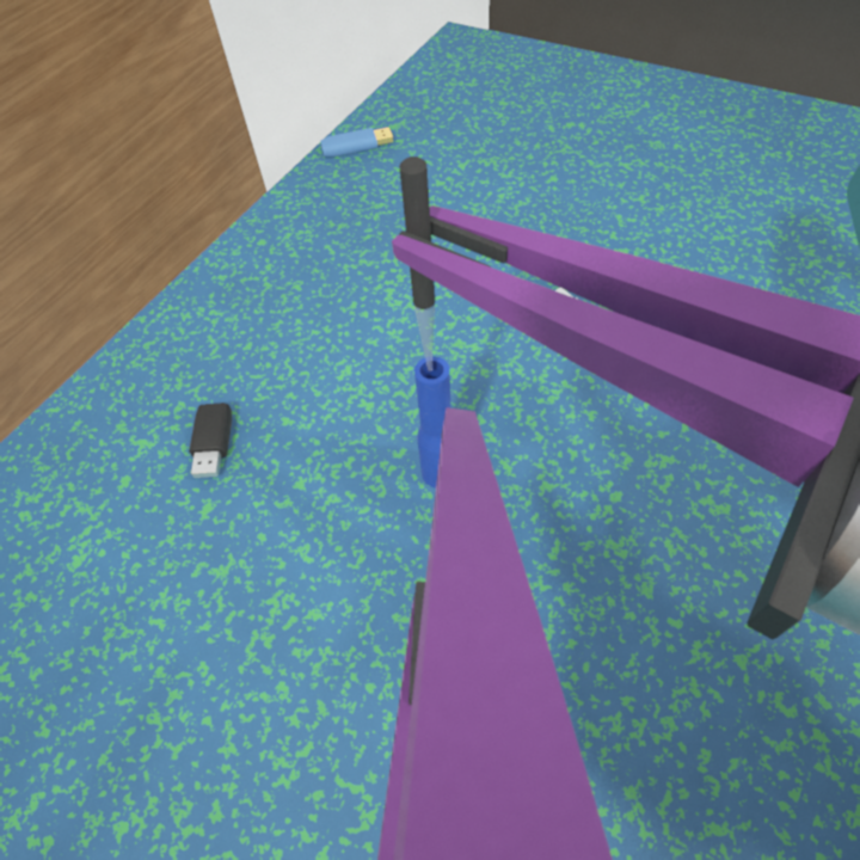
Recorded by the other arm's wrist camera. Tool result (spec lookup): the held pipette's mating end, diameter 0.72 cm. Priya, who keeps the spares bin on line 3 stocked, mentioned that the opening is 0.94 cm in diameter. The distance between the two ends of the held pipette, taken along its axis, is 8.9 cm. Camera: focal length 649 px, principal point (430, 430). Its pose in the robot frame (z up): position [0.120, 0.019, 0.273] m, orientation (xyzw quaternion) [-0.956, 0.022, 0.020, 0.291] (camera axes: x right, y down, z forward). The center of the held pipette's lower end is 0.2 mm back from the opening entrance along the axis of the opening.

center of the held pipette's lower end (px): (429, 369)
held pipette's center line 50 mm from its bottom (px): (421, 271)
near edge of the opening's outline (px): (432, 379)
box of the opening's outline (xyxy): [419, 360, 443, 379]
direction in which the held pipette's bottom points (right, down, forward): [0.05, 0.55, 0.83]
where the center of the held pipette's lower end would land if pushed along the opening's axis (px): (429, 369)
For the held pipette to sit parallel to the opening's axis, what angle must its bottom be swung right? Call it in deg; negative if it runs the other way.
0
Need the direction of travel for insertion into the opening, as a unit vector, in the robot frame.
[0.00, 0.00, -1.00]
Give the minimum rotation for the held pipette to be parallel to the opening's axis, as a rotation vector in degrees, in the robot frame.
[0, 0, 0]
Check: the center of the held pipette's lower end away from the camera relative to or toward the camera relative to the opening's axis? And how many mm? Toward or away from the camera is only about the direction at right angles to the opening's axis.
away, 0.1 mm
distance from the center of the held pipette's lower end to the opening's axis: 0.8 mm
